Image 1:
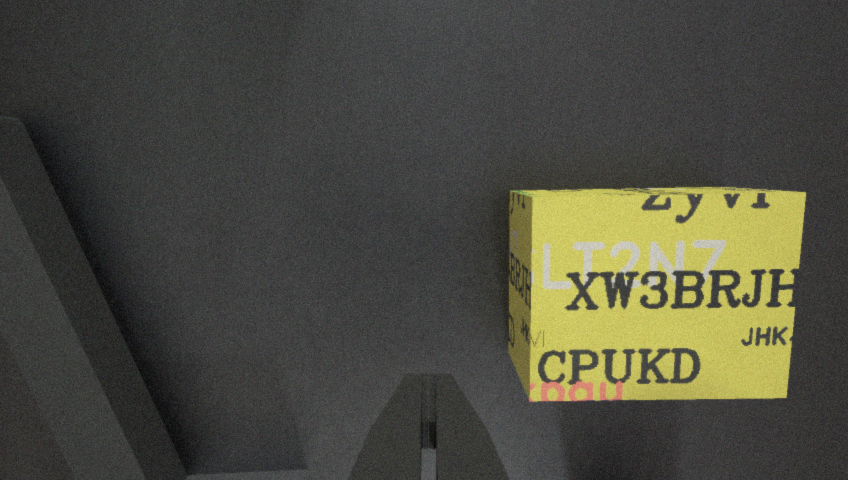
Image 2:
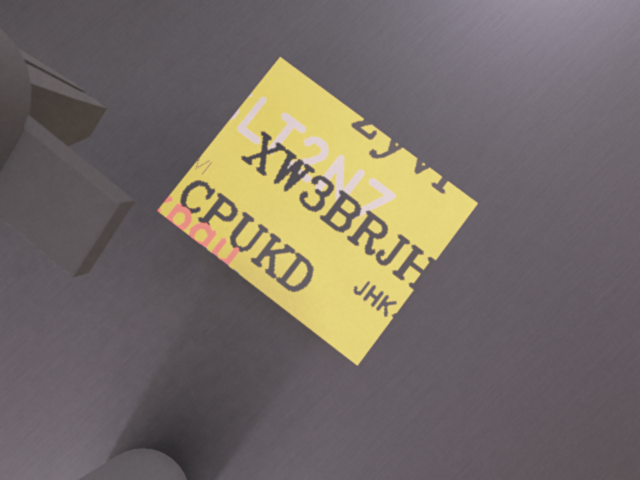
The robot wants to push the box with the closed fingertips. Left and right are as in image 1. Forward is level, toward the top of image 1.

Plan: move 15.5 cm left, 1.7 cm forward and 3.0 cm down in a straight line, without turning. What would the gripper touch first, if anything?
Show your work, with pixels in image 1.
Path of the gripper's tip: (428, 385) to (24, 308)
Height above the table: 6.1 cm to 3.1 cm
Nothing is in the way.
Answer: Nothing
